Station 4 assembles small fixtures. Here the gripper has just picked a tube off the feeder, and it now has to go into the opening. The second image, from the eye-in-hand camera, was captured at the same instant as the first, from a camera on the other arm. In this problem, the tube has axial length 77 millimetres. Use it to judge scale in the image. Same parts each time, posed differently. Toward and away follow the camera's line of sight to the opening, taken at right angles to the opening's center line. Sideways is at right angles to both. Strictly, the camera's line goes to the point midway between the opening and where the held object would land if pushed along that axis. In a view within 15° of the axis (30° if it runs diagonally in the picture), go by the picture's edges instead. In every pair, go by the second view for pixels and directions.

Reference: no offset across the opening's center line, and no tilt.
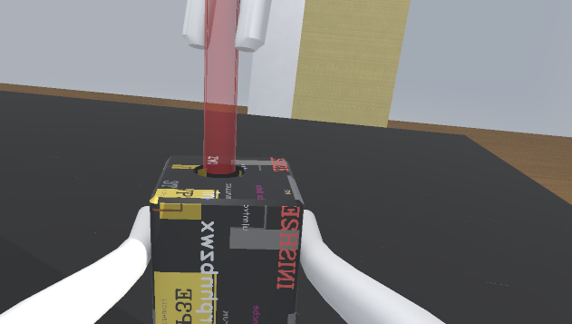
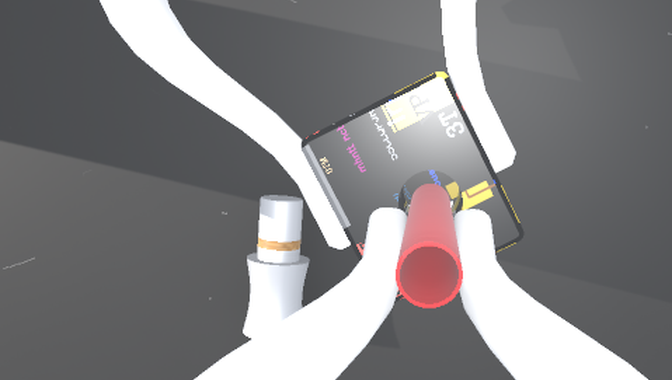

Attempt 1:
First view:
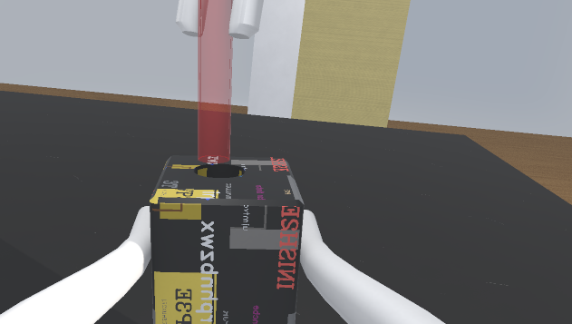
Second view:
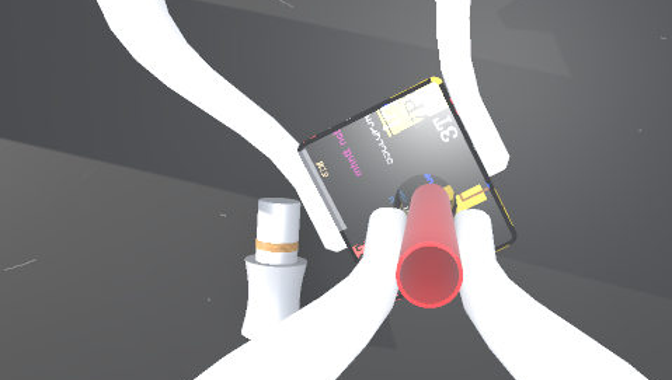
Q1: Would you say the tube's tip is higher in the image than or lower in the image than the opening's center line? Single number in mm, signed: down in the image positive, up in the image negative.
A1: -1.1

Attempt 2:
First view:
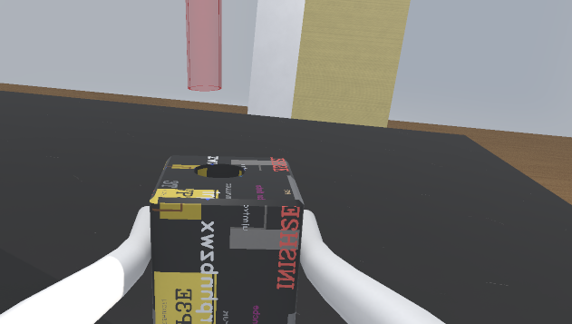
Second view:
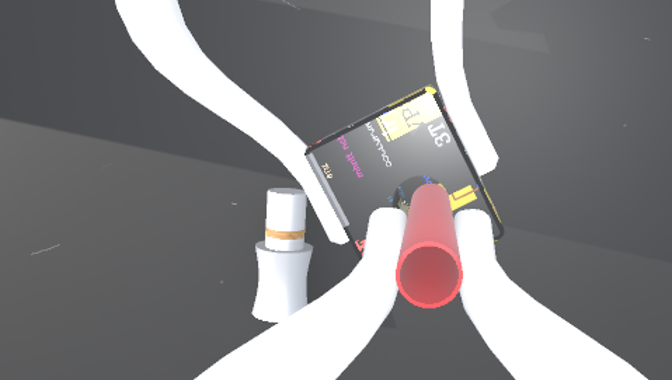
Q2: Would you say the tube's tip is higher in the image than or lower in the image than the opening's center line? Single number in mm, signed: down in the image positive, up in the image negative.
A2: -3.8

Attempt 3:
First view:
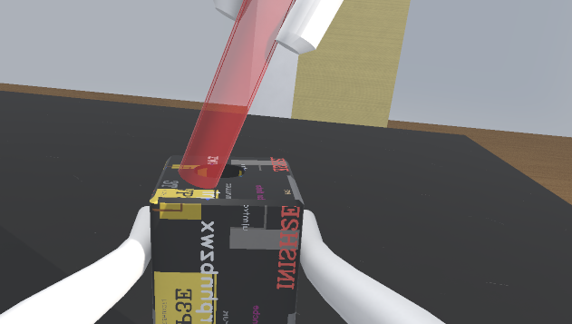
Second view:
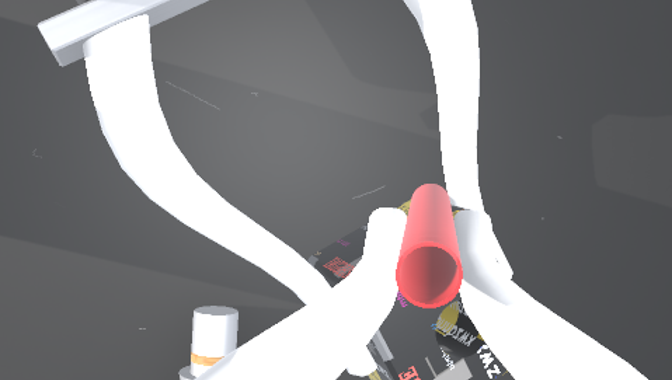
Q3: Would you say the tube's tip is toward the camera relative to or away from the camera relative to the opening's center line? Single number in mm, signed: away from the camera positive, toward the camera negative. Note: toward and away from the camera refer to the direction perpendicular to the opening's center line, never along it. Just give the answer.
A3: -22.9
